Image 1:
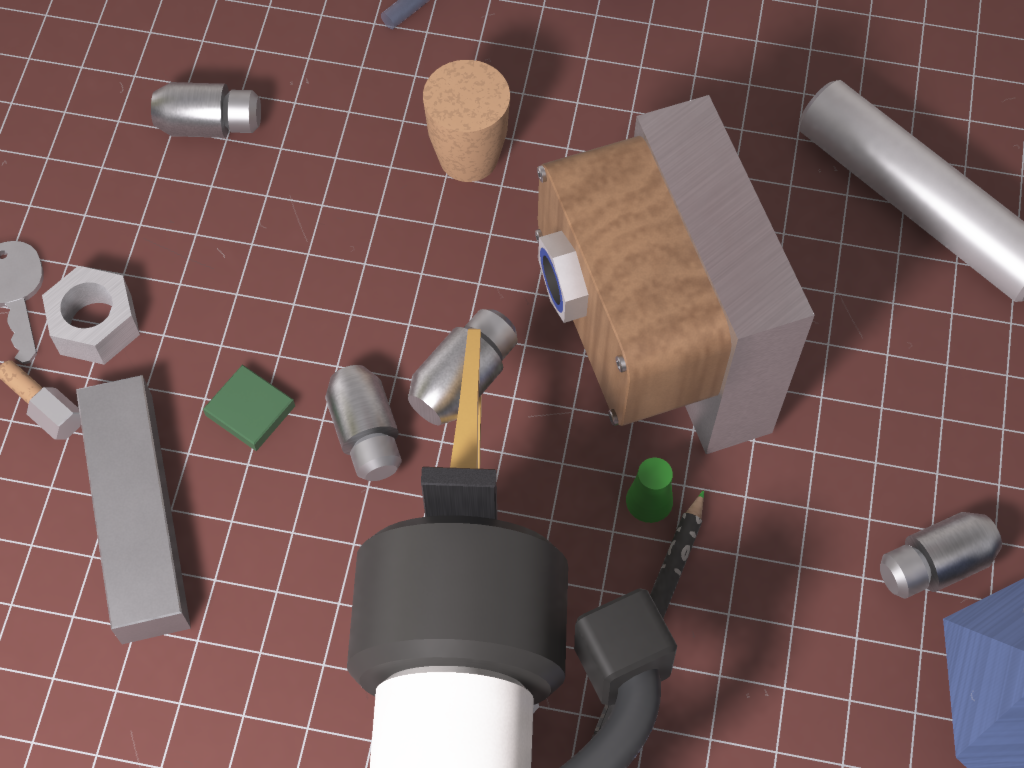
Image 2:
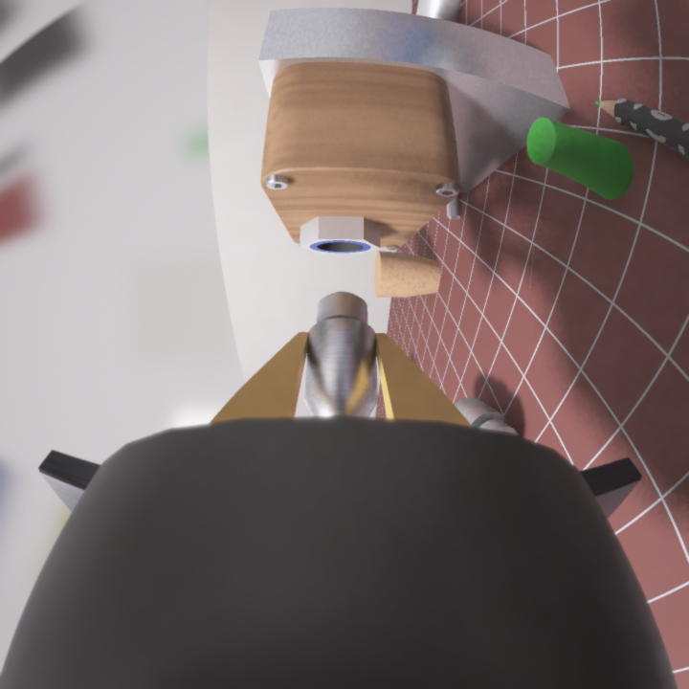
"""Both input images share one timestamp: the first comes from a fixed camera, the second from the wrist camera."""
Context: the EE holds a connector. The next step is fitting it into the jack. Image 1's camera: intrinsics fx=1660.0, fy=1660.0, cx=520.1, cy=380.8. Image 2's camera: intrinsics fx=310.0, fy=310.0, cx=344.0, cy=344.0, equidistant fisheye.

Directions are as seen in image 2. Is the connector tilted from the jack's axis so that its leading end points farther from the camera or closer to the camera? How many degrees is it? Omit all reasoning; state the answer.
Farther, 33 deg
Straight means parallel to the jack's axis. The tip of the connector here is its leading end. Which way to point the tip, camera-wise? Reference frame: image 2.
Toward the camera.
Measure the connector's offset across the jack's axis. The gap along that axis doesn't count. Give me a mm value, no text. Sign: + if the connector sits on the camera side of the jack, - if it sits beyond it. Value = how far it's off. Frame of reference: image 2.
9.8
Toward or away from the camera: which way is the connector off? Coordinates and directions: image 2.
Toward the camera
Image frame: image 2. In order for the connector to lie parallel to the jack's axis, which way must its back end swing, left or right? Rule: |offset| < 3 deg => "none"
none
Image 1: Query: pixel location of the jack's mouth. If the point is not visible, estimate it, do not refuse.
[551, 280]
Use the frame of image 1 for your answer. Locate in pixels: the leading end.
[502, 322]
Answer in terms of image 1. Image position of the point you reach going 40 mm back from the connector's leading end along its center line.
[431, 402]
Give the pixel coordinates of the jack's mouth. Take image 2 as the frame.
[340, 247]
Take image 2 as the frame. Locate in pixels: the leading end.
[342, 301]
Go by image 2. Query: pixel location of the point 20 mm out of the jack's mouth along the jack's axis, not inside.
[339, 297]
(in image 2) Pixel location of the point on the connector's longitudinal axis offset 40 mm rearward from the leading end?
[340, 411]
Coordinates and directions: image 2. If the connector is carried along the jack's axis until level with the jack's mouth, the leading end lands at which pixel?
[343, 241]
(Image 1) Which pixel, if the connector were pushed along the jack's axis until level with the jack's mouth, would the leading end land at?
[560, 304]
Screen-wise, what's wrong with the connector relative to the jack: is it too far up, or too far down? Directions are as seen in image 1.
It's too far down on the screen.
